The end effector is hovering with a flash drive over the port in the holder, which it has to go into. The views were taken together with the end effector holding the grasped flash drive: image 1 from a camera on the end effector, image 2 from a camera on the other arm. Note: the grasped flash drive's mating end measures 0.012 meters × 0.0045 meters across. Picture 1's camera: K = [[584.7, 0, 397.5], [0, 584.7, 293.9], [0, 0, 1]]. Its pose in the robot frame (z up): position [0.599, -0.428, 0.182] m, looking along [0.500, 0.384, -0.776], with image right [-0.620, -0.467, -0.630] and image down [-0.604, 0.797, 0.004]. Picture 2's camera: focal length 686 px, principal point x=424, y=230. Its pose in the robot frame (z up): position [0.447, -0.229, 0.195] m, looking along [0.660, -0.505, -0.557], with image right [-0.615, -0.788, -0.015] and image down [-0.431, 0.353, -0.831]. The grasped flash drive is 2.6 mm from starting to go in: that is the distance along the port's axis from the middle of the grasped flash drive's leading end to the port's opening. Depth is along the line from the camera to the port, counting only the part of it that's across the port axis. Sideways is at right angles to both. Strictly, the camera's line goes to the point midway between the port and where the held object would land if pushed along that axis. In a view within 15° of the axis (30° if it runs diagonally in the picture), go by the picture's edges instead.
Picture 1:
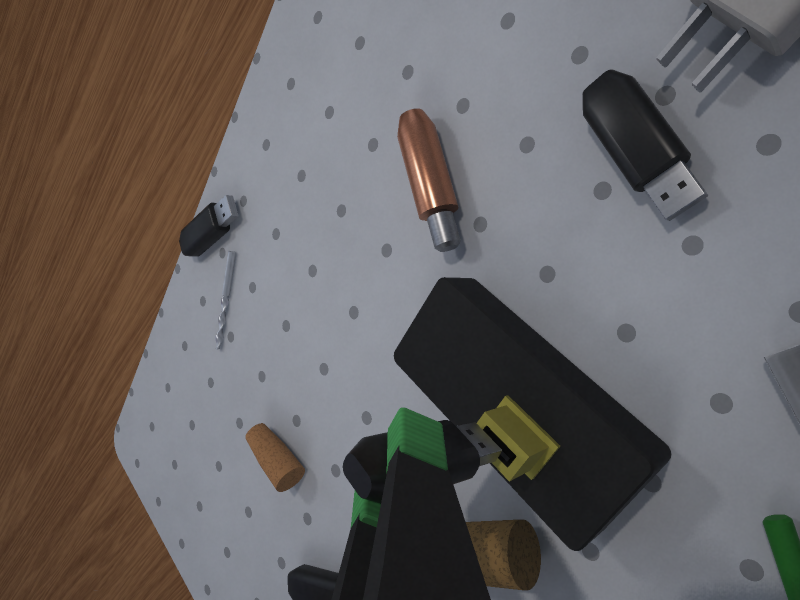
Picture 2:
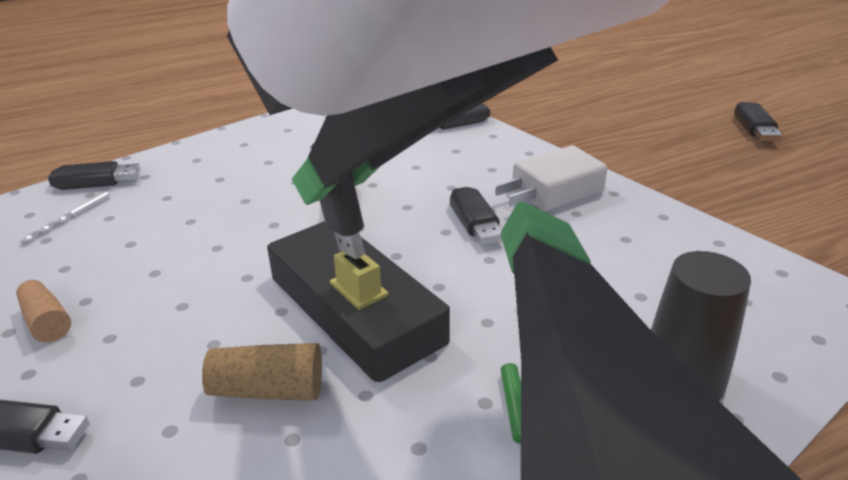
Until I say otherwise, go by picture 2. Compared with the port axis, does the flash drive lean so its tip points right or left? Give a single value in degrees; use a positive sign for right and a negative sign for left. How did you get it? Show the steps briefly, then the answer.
Tip at x=351, y=252
20 mm back along its center line: x=340, y=209
If it were straight, that would be at x=348, y=209
The difference has a component of 7.1 px left
At about 2.63 px/mm, that's 7.1 / 2.63 = 2.7 mm
Its tail end leans asin(2.7 / 20) = 8° that way, so its tip points right
Answer: 8

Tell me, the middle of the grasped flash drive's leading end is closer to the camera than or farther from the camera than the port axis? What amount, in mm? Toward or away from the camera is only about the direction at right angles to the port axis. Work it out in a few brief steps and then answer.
Picture 2: tip at x=351, y=252, port at x=356, y=260
Picture 1: tip at x=485, y=441, port at x=496, y=446
Let g be the gap along the axis, d the offset away from picture 2's camera, and s the offset to the right in picture 2
s ≈ -1.5 mm
In picture 2 it looks 3.5 mm out along the axis: 0.81 g + 0.59 d = 3.5
In picture 1 it looks -2.5 mm across the axis (down is positive): -1.0 d + 0.09 s = -2.5
Solving: g = 2.6 mm, d = 2.4 mm
Answer: farther, 2.4 mm

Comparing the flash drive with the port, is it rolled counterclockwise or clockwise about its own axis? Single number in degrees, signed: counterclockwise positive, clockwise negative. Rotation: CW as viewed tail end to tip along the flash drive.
4

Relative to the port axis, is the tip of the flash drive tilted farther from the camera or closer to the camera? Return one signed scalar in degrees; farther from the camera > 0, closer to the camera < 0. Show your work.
Tip at x=351, y=252
20 mm back along its center line: x=340, y=209
If it were straight, that would be at x=348, y=209
The difference has a component of 1.6 px farther from the camera
At about 1.37 px/mm, that's 1.6 / 1.37 = 1.2 mm
Its tail end leans asin(1.2 / 20) = 3° that way, so its tip points closer to the camera
Answer: -3

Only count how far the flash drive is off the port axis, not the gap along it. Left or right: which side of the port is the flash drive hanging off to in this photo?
left

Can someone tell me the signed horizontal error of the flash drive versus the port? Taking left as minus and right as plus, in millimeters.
-1.5 mm

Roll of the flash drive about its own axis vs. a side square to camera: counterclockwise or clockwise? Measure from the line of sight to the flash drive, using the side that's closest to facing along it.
counterclockwise

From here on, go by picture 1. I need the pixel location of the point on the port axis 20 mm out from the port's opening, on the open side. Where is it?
x=458, y=461

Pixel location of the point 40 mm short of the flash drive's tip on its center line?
x=380, y=469

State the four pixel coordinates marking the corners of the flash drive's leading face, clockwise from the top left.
x=475, y=421, x=502, y=450, x=495, y=461, x=468, y=432

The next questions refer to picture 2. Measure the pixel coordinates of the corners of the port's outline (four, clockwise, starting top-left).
x=342, y=255, x=353, y=251, x=370, y=265, x=359, y=270

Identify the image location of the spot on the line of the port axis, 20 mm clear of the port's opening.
x=352, y=218

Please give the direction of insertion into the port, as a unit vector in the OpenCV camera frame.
[0.02, 0.83, 0.56]

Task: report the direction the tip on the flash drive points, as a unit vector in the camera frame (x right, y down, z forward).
[0.16, 0.84, 0.52]

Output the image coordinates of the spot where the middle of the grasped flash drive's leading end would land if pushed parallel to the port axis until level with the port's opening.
x=352, y=257

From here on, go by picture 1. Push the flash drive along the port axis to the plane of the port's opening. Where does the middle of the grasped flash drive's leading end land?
x=489, y=439
